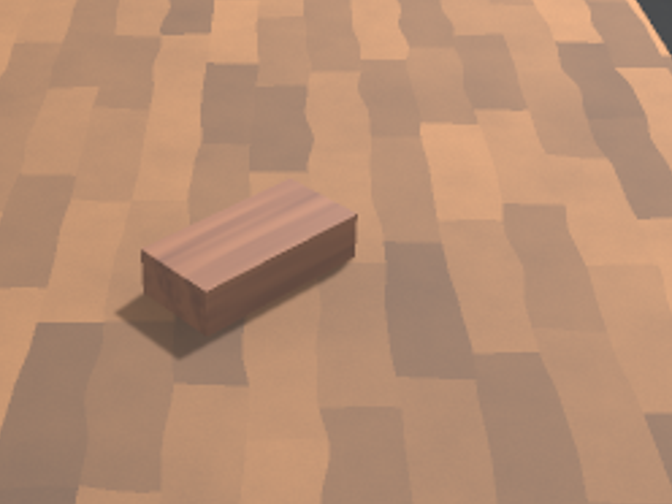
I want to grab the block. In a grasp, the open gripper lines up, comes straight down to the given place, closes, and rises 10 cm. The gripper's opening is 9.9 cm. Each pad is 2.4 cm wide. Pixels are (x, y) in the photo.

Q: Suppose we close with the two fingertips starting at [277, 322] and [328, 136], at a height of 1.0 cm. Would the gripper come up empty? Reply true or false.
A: false
